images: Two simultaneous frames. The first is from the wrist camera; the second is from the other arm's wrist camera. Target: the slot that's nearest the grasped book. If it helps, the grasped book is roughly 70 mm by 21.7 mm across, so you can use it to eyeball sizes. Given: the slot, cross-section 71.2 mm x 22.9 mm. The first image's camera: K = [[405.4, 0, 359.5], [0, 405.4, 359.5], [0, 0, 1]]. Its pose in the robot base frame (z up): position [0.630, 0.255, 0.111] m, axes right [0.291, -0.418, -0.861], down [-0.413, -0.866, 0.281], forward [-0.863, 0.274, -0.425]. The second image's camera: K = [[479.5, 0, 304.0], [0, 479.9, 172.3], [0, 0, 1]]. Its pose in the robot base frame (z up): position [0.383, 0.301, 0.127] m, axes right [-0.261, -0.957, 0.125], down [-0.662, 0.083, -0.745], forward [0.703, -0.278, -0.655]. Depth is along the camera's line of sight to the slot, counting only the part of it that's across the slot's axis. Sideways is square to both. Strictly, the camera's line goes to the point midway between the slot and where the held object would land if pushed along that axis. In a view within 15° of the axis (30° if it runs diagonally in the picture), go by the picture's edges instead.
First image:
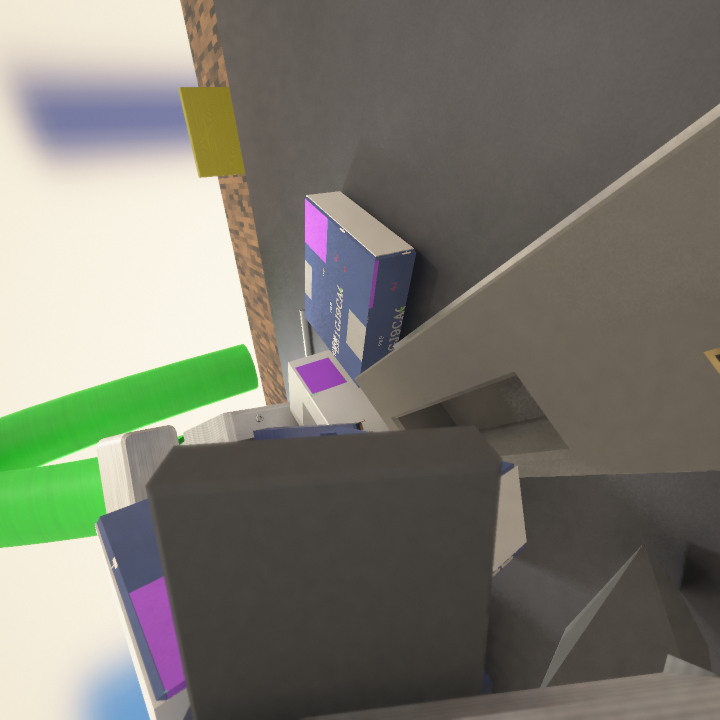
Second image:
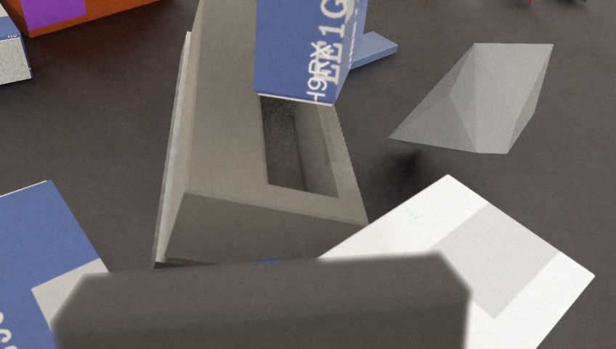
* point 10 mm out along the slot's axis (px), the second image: [304, 94]
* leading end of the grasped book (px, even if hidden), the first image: [416, 472]
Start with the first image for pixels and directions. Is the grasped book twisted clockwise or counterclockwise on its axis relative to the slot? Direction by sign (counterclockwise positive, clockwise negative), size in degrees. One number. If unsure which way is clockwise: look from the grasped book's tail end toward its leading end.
-21
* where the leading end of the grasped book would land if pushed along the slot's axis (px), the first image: [460, 432]
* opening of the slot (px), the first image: [460, 432]
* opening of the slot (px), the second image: [294, 117]
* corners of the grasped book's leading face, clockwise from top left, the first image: [345, 427], [515, 464], [524, 541], [353, 477]
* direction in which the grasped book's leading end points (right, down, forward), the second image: [-0.08, 0.87, 0.48]
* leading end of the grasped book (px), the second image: [317, 65]
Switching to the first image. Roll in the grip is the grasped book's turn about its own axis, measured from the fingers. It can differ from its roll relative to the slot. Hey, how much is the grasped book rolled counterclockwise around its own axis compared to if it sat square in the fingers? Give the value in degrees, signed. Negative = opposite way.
12
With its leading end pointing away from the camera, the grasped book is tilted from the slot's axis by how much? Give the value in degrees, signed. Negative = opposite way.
16
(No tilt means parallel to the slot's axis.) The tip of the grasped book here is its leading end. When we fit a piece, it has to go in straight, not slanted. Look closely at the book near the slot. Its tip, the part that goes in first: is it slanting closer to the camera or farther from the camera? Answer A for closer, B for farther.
B
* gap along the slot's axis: 0.021 m
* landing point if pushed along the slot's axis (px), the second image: [294, 117]
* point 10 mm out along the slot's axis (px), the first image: [440, 450]
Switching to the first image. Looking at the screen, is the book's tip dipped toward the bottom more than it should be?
Yes
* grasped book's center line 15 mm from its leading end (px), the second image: [322, 17]
